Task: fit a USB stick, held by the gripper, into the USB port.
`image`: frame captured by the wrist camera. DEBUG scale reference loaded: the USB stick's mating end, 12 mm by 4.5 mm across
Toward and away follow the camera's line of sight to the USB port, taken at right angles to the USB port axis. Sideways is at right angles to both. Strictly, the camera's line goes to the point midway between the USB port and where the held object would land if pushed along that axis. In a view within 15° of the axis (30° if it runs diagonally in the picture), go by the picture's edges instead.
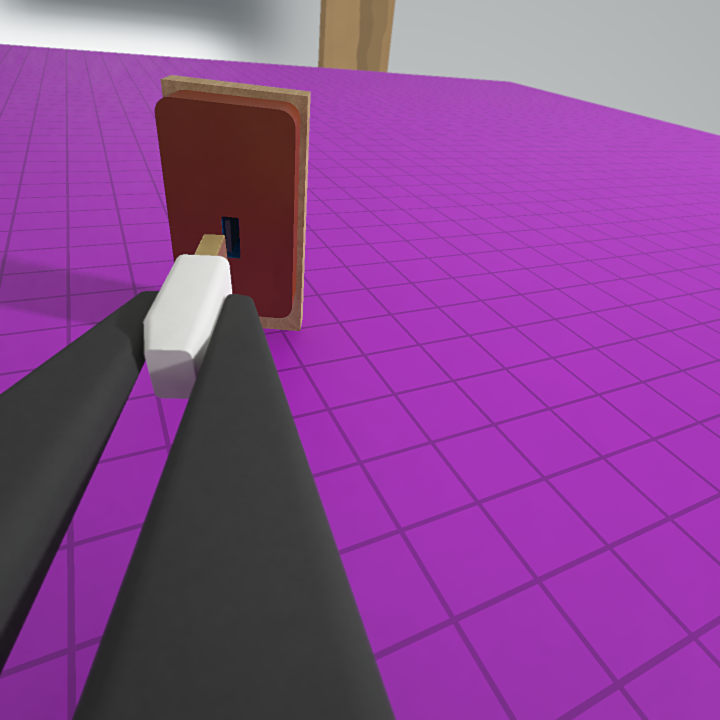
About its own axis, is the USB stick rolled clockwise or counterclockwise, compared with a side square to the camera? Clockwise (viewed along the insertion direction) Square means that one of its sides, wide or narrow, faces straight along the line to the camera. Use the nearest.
Counterclockwise
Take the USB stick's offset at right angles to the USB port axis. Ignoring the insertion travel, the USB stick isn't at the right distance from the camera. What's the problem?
It's too close to the camera.
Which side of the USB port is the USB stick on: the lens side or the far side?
the lens side
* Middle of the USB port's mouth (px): [231, 238]
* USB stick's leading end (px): [217, 259]
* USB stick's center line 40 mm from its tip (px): [172, 374]
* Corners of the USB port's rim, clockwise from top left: [221, 216], [238, 217], [240, 258], [223, 257]
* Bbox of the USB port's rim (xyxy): [221, 216, 240, 258]
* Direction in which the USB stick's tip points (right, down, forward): [-0.06, -0.62, 0.78]
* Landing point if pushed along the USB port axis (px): [245, 207]
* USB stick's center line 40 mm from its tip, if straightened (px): [159, 365]
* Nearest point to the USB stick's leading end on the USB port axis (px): [200, 294]
